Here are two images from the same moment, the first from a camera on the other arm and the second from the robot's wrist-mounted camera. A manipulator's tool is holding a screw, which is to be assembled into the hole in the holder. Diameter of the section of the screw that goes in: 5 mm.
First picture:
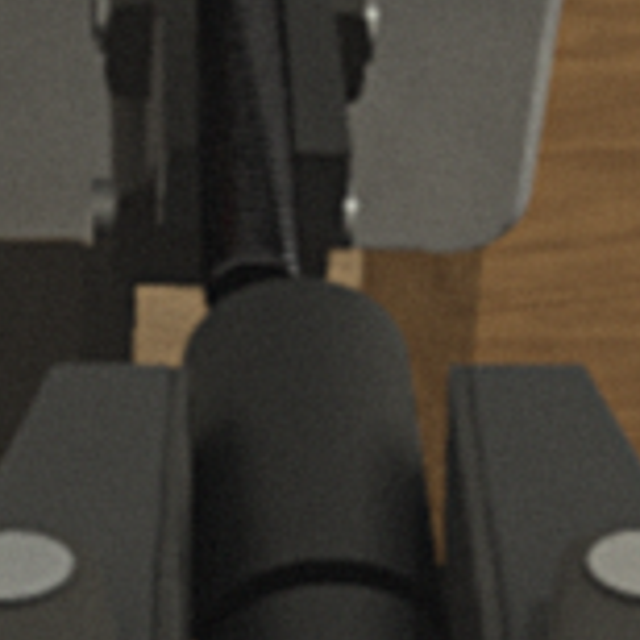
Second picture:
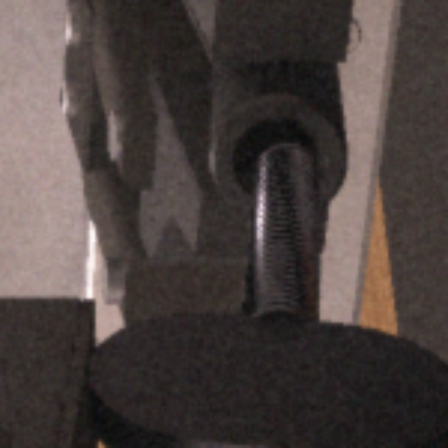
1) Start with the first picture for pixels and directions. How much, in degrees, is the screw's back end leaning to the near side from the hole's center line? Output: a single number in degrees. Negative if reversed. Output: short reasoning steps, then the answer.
Tip at [254, 298]
20 mm back along its center line: [242, 59]
If it were straight, that would be at [235, 72]
The difference has a component of 12.2 px to the near side
At about 16.23 px/mm, that's 12.2 / 16.23 = 0.8 mm
Its back end leans asin(0.8 / 20) = 2° that way, so its tip points to the far side
=> +2
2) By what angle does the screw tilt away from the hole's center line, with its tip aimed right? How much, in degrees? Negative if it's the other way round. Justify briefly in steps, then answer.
Tip at [254, 298]
20 mm back along its center line: [242, 59]
If it were straight, that would be at [235, 72]
The difference has a component of 8.3 px right
At about 18.91 px/mm, that's 8.3 / 18.91 = 0.4 mm
Its back end leans asin(0.4 / 20) = 1° that way, so its tip points left
=> -1
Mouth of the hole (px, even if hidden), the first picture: [294, 364]
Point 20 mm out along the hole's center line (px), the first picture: [270, 124]
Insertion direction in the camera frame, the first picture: [0.07, 0.65, -0.75]
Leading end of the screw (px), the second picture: [288, 172]
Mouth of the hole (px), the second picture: [279, 161]
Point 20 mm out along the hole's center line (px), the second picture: [283, 276]
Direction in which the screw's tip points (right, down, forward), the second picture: [0.02, -0.47, 0.88]
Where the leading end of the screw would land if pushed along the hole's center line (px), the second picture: [286, 143]
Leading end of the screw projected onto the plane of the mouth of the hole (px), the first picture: [260, 373]
